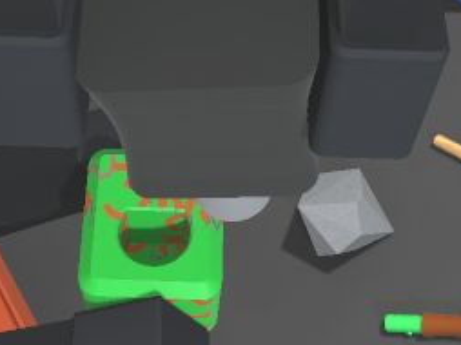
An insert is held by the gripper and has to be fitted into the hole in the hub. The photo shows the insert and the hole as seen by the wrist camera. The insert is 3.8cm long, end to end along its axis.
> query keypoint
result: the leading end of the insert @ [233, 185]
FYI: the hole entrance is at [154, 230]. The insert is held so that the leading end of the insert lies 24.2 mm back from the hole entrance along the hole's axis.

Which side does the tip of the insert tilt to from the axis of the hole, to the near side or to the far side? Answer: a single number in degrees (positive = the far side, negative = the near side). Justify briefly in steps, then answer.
If it were straight, the insert would be seen about 26° from end-on
It's seen about 23° from end-on
Its back end leans 26 - 23 = 3° to the near side, so its tip points to the far side
Final answer: 3
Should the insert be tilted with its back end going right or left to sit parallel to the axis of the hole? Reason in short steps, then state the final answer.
Tip at [233, 185]
30 mm back along its center line: [205, 61]
If it were straight, that would be at [250, 45]
The difference has a component of 44.9 px left
At about 10.62 px/mm, that's 44.9 / 10.62 = 4.2 mm
Its back end leans asin(4.2 / 30) = 8° that way, so its tip points right
Final answer: Right
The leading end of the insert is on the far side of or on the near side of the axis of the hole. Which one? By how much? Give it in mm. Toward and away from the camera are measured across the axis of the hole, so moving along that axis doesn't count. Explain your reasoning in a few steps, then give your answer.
Tip at [233, 185], hole at [154, 230]
Gap along the axis ≈ 24.2 mm
Pushed straight in, it lands at [224, 256]
Its miss has a component of 24.6 px to the near side
Scale that way ≈ 6.17 px/mm
Offset = 24.6 / 6.17 = 4.0 mm
Final answer: Near side, 4.0 mm
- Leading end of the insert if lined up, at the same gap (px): [149, 154]
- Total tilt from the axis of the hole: 9°
